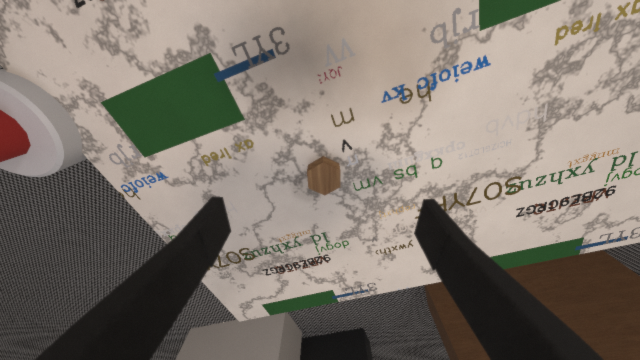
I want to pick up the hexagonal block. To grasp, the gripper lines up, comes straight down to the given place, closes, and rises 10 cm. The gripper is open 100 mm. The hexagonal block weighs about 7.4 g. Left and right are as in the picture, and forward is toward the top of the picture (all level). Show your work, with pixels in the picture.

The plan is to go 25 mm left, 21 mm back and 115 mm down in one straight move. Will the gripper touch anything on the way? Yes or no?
Path of the gripper's tip: (322, 215) to (298, 161)
Height above the table: 105 mm to -10 mm
After 109 mm, a finger hits the table at (351, 153).
Answer: Yes
